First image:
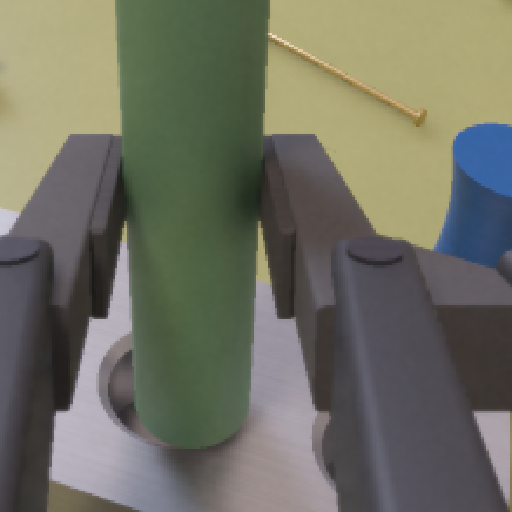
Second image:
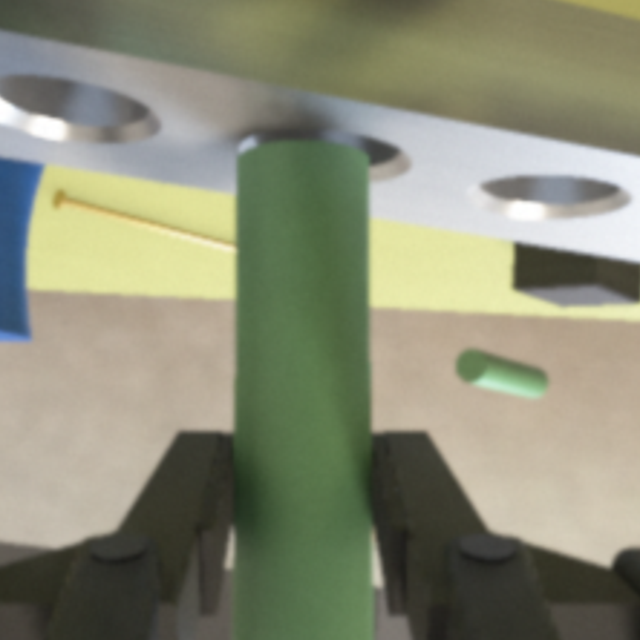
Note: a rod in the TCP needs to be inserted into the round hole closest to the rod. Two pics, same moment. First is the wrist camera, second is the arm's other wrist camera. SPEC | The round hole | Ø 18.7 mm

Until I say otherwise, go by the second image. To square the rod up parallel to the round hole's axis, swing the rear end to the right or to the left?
left

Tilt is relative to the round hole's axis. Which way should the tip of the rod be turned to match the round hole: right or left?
Right

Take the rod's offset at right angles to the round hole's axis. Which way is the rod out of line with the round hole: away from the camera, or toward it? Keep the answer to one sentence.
It is out of line toward the camera.

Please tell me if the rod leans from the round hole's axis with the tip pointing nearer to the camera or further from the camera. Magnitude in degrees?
0°

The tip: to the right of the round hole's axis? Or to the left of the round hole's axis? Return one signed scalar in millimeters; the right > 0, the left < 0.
-2.8

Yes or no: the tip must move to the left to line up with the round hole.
no
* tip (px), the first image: (192, 397)
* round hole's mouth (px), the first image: (172, 381)
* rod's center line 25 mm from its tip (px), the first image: (192, 269)
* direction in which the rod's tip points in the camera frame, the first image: [0.00, 0.85, 0.53]
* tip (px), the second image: (302, 161)
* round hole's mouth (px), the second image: (325, 158)
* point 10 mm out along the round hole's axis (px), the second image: (319, 235)
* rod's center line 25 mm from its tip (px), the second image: (302, 364)
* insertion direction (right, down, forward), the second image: [0.09, -0.99, 0.11]
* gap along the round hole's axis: 1.9 mm
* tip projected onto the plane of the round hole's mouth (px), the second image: (304, 146)
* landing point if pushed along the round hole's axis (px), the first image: (191, 405)

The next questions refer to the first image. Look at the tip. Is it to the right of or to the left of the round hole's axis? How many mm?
3.1 mm right

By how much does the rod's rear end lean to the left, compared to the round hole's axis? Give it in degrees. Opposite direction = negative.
5

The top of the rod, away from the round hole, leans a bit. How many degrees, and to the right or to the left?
5° to the left
